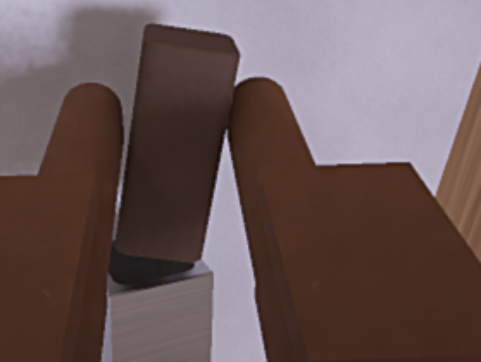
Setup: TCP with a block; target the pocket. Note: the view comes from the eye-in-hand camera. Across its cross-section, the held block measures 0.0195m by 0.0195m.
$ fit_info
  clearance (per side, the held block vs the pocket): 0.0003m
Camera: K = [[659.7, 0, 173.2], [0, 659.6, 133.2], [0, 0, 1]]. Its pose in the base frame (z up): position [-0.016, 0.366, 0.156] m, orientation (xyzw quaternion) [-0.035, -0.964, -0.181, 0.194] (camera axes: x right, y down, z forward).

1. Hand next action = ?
Swing the block's back end 8° left, pivoting on its tip. Turn it 22° counterclockwise, as seen from its back end. Move the block 3.4 mm left and 5.3 mm away from the camera. Then slide it straight in.
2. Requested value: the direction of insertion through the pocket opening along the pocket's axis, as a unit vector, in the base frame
[0.00, 1.00, 0.00]
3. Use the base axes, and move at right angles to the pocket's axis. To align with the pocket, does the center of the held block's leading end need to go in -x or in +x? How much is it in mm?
+x, 1.4 mm
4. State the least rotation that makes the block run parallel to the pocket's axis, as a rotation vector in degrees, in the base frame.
[3, 0, 8]
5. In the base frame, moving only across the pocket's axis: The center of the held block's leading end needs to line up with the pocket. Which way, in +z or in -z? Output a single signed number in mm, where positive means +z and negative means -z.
-6.1
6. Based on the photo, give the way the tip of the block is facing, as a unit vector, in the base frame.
[0.14, 0.99, -0.05]
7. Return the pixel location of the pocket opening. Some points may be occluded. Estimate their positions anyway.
(143, 256)
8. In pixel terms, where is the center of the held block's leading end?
(158, 237)
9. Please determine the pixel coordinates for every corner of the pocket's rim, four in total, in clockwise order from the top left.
(91, 244), (166, 229), (199, 268), (117, 287)
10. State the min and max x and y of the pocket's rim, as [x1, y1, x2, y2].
[91, 229, 199, 287]
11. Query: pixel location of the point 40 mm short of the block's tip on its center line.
(185, 70)
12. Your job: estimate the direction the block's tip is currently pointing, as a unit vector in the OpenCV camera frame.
[-0.15, 0.93, 0.35]
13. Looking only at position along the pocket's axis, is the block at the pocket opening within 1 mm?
No
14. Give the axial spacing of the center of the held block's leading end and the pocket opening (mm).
8.2 mm
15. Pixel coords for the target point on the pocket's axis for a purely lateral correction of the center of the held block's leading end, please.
(143, 226)
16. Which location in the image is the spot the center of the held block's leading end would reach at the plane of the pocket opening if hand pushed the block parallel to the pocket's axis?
(158, 268)
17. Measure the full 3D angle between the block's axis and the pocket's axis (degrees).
8°
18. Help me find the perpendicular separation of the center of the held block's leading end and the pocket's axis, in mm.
6.3 mm
